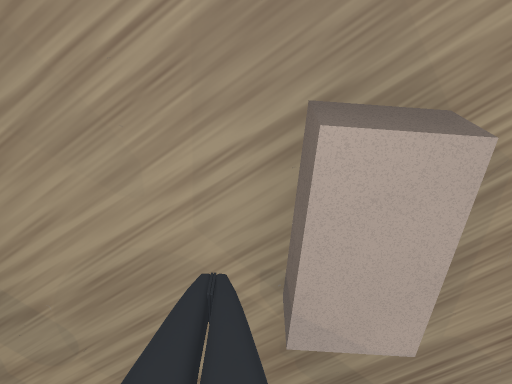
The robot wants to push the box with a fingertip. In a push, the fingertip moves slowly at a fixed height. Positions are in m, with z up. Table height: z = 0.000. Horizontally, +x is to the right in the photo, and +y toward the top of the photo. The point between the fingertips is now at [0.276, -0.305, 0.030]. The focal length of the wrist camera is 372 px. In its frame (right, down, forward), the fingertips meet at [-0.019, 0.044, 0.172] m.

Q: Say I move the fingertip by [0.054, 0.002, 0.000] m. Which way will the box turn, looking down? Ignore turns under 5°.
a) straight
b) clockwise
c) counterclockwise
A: c
